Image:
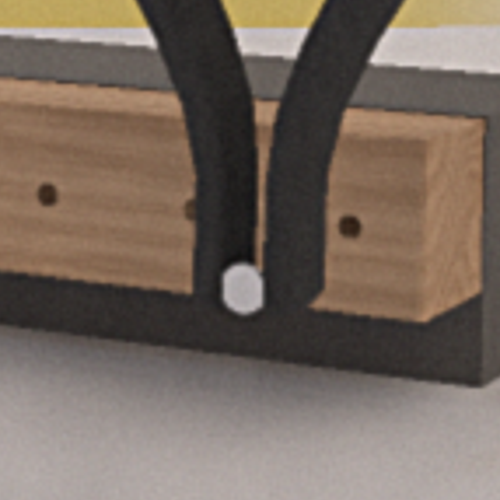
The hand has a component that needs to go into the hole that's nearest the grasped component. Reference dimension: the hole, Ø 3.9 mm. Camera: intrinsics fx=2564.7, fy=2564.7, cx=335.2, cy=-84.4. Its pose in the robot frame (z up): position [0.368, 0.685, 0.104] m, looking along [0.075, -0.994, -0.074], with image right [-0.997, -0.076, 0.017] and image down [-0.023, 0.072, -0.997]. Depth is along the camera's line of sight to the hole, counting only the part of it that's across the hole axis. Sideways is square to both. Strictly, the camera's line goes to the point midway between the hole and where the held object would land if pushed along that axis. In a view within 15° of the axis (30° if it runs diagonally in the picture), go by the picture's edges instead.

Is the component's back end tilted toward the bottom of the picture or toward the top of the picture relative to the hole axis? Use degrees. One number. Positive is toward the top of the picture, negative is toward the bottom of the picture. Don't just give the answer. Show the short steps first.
Tip at [327, 251]
20 mm back along its center line: [268, 277]
If it were straight, that would be at [266, 277]
The difference has a component of 1.3 px toward the bottom of the picture
At about 7.33 px/mm, that's 1.3 / 7.33 = 0.2 mm
Its back end leans asin(0.2 / 20) = 1° that way, so its tip points toward the top of the picture
So: -1
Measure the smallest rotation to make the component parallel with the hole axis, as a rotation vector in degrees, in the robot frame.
[0, 0, -1]
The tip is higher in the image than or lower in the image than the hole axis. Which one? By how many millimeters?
Lower, 2.0 mm
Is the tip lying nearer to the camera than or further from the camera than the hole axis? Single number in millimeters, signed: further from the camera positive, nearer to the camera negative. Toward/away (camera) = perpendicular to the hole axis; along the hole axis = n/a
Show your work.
Tip at [327, 251], hole at [349, 227]
Gap along the axis ≈ 14.6 mm
Pushed straight in, it lands at [368, 233]
Its miss has a component of 15.1 px nearer to the camera
Scale that way ≈ 5.98 px/mm
Offset = 15.1 / 5.98 = 2.5 mm
So: -2.5
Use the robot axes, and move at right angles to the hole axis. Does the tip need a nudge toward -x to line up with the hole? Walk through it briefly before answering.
Move toward the bottom of the picture ≈ -2.0 mm, along [-0.41, 0.15, -0.90]
Move further from the camera ≈ 2.5 mm, along [0.84, -0.31, -0.44]
x: -2.0 × -0.41 + 2.5 × 0.84 = 2.9 mm
So: No
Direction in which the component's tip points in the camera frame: [0.40, -0.06, 0.91]
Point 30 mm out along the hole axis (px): [260, 263]
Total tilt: 1°
